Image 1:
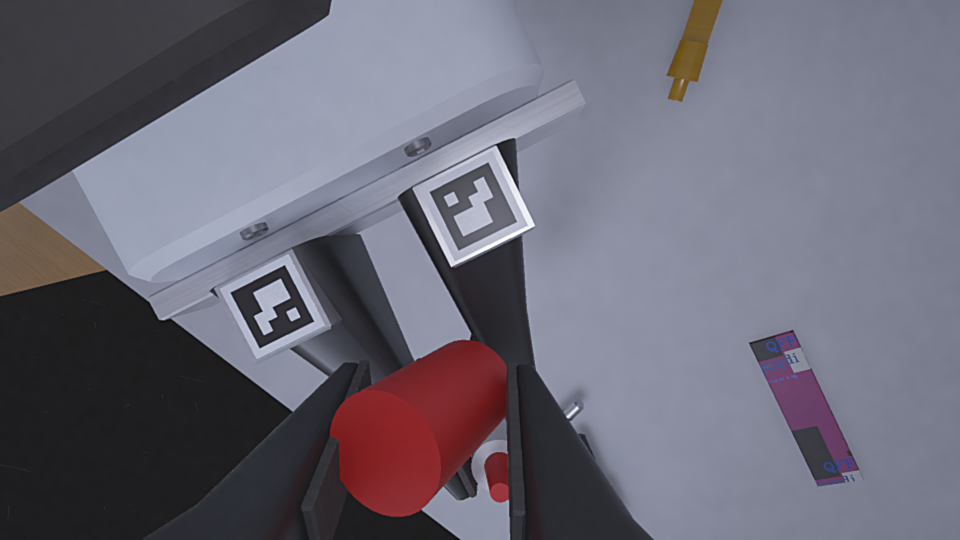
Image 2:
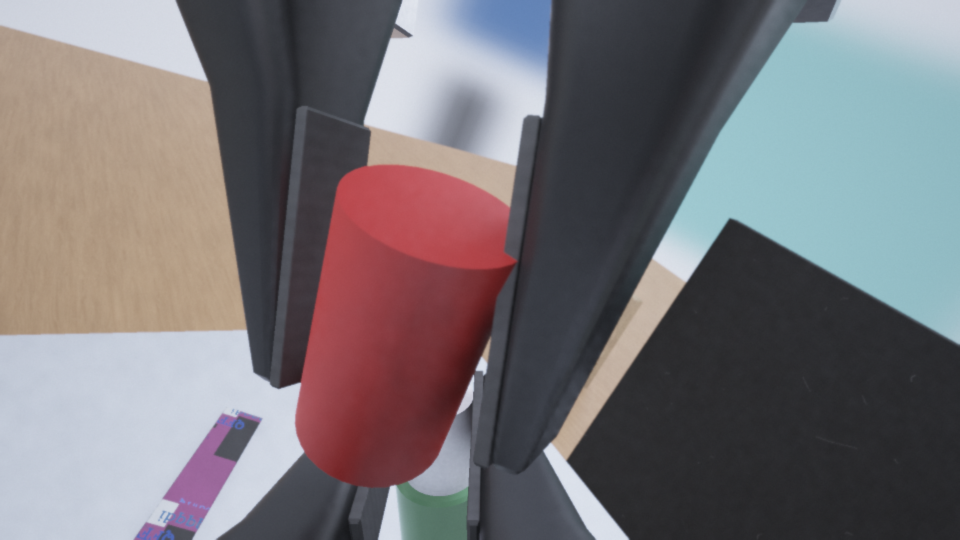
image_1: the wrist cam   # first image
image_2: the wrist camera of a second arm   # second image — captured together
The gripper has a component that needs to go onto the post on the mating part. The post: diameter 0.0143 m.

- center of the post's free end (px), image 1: (500, 493)
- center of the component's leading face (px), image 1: (469, 385)
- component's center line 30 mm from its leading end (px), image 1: (383, 452)
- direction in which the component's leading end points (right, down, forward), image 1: [0.39, -0.11, 0.91]
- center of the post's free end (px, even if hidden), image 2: (434, 342)
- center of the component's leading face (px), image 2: (372, 421)
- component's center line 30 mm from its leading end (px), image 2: (437, 213)
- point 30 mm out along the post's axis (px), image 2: (424, 166)
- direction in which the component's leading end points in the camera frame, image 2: [-0.31, 0.80, 0.52]
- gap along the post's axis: 3 mm
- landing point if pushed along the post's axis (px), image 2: (375, 442)
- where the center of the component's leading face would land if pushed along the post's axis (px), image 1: (470, 379)
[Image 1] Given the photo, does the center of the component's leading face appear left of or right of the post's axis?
left
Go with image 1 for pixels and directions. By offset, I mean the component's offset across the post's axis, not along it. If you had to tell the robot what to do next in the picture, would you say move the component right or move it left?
I'd say move it right.
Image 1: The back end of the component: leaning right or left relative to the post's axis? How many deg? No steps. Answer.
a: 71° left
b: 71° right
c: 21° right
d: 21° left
d
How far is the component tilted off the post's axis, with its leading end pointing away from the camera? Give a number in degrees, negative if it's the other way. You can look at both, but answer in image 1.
-2
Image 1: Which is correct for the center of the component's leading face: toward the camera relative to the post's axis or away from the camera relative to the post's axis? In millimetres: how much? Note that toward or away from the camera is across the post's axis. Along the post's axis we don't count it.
toward, 24 mm
